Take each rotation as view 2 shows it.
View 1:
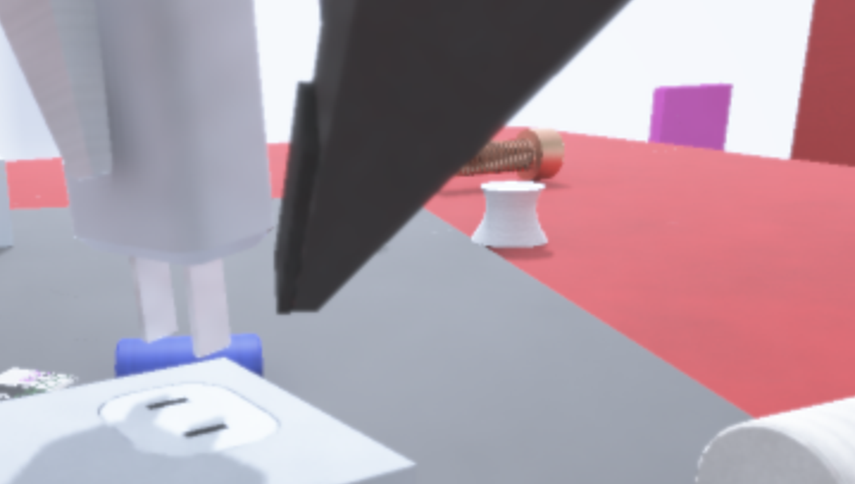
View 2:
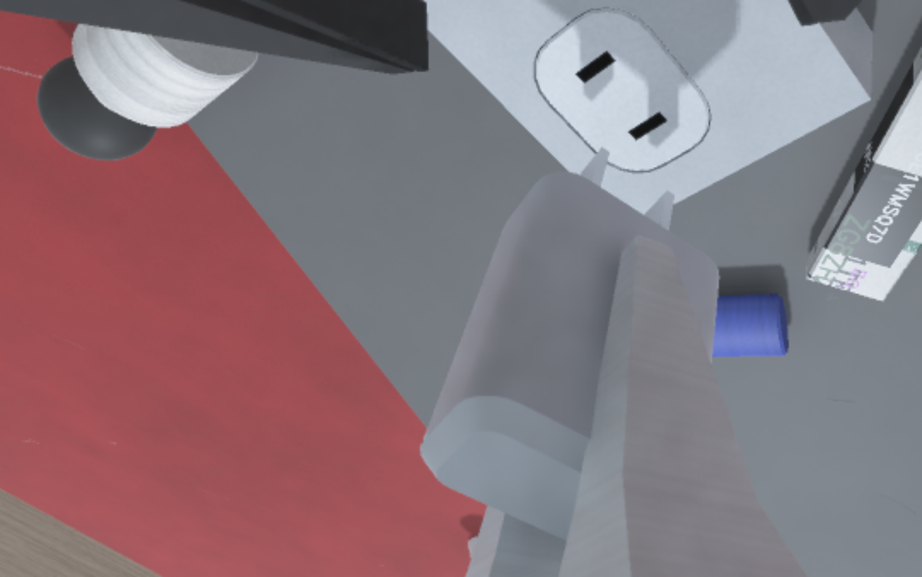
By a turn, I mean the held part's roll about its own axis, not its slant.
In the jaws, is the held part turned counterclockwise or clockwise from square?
clockwise
